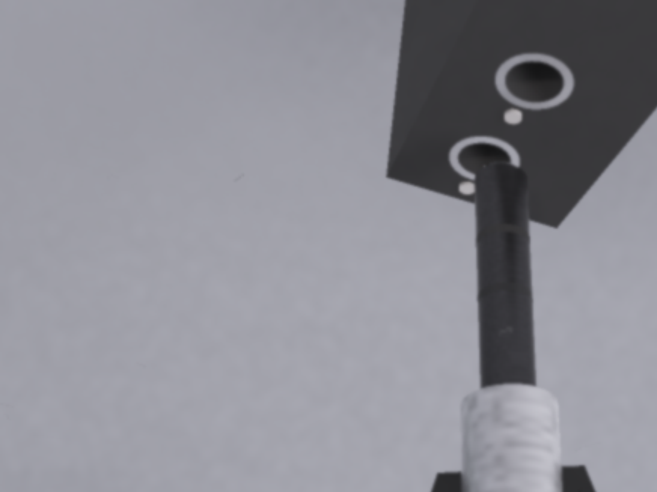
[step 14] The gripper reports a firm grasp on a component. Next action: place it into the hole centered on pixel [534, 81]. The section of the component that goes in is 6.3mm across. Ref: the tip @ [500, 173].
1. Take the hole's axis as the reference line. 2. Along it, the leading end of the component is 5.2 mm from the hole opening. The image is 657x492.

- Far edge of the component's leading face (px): [499, 184]
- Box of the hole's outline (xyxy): [504, 60, 564, 102]
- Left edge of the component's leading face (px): [481, 173]
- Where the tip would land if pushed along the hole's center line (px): [503, 136]
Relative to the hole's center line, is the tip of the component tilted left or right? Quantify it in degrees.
Left, 5°
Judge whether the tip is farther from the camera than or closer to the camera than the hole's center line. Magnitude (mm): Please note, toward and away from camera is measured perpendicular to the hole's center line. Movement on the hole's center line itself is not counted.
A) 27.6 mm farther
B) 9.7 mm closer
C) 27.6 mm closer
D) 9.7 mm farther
D
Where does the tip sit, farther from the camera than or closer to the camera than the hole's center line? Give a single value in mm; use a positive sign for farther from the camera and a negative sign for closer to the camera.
9.7
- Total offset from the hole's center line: 10.2 mm
